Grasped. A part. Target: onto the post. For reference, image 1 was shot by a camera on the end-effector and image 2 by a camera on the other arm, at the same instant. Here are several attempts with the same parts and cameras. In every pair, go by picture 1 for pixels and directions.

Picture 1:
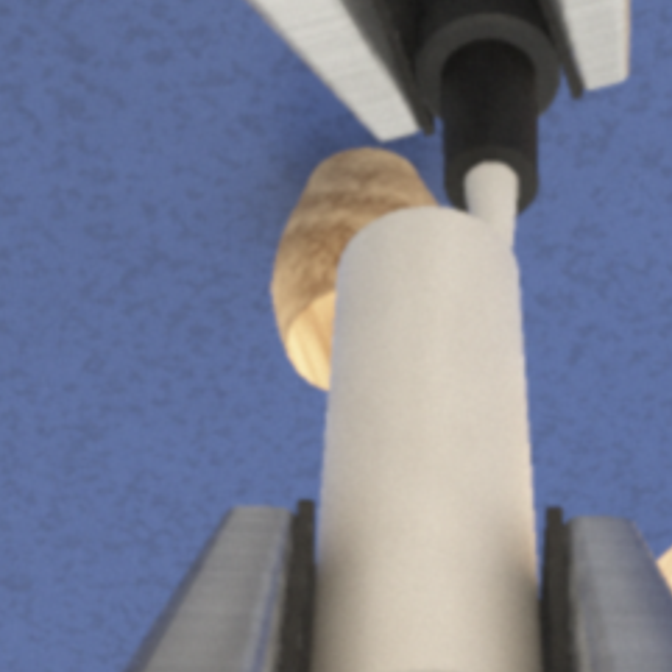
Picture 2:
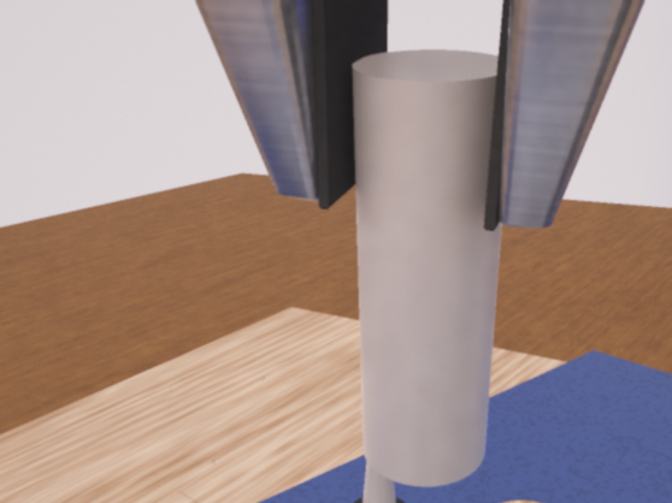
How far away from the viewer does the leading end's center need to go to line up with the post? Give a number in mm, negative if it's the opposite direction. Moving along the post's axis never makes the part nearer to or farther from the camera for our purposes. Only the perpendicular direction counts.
-1.0
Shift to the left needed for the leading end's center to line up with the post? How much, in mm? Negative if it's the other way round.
-5.0
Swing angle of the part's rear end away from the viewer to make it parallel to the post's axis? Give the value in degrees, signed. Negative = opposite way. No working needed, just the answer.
0
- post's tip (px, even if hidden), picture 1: (493,265)

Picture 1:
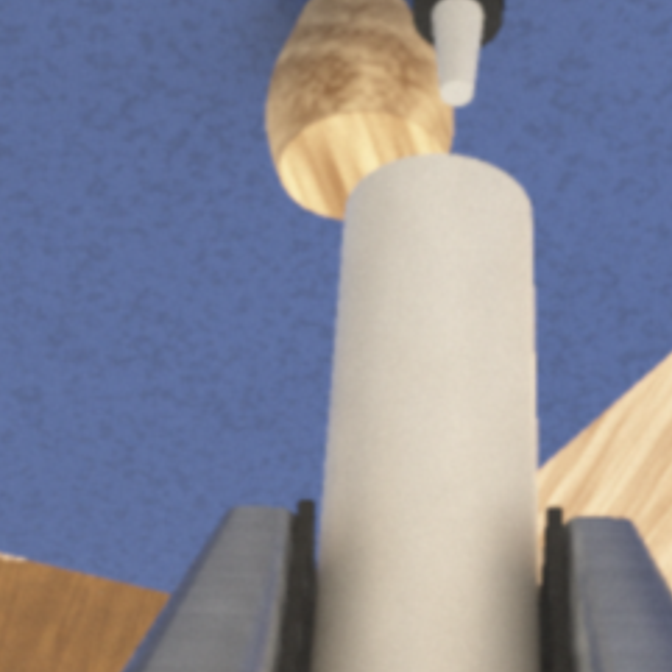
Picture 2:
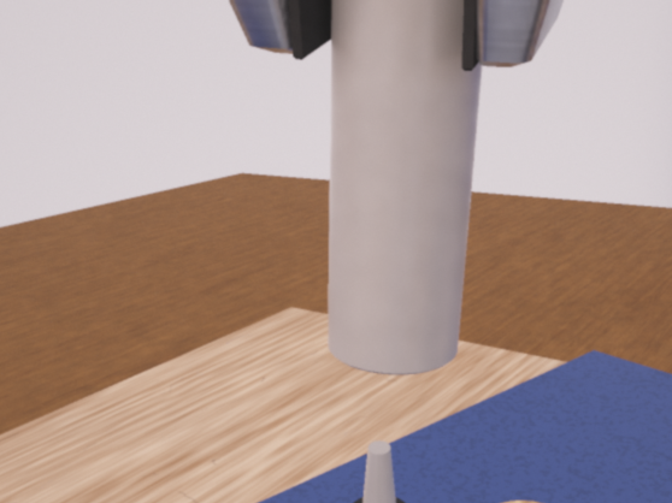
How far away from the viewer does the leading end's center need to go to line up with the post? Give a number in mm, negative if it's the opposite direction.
-1.0
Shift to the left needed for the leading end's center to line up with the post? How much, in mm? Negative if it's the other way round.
-1.2
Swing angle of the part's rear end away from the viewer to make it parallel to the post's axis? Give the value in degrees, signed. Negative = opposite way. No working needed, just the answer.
-7
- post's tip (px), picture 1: (456,93)
